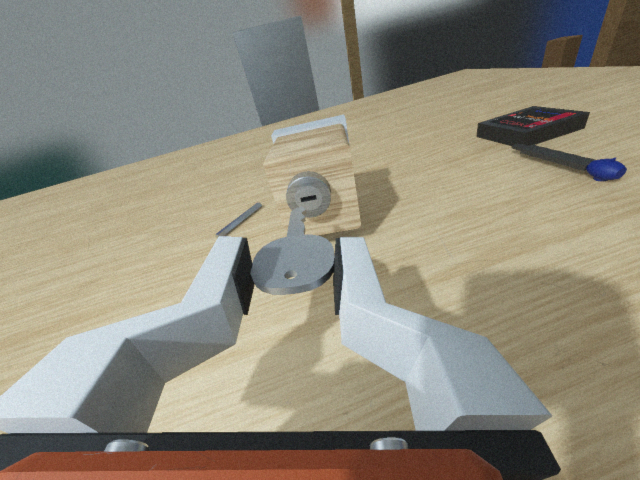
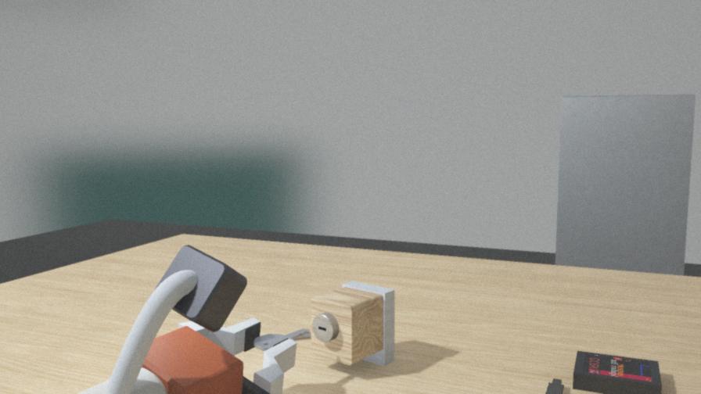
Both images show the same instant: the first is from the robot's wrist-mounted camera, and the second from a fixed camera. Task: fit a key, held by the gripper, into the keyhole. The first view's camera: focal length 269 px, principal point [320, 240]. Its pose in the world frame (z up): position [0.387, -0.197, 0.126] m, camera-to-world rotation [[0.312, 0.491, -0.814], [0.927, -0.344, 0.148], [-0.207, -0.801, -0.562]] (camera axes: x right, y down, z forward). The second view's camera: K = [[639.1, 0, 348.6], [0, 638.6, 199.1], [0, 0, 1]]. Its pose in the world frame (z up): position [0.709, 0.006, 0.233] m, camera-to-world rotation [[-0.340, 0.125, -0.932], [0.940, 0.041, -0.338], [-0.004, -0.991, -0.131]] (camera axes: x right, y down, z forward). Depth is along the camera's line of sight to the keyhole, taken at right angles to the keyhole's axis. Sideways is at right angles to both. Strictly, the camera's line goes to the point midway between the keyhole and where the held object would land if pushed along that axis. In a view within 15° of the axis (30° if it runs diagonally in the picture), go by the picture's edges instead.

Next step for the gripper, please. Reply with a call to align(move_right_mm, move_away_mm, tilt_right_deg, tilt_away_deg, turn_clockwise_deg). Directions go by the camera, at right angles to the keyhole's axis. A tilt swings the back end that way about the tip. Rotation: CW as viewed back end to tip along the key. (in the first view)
align(3.4, 0.3, -1, 1, -4)

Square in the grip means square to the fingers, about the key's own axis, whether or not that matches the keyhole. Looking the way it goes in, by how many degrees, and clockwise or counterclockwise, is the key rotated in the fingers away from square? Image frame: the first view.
It's rotated 9° counterclockwise away from square.

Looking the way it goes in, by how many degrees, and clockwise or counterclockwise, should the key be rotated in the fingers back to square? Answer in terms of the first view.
It should be rotated 9° clockwise back to square.
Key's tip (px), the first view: [299, 209]
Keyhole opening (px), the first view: [308, 198]
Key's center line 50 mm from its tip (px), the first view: [290, 289]
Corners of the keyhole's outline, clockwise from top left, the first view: [300, 197], [315, 194], [316, 199], [301, 202]
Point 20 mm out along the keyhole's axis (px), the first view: [306, 220]
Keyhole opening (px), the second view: [322, 328]
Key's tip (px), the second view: [308, 330]
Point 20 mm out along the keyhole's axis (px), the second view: [304, 335]
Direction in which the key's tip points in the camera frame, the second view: [0.61, -0.09, 0.79]
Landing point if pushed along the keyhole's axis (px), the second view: [319, 325]
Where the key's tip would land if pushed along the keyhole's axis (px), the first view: [301, 197]
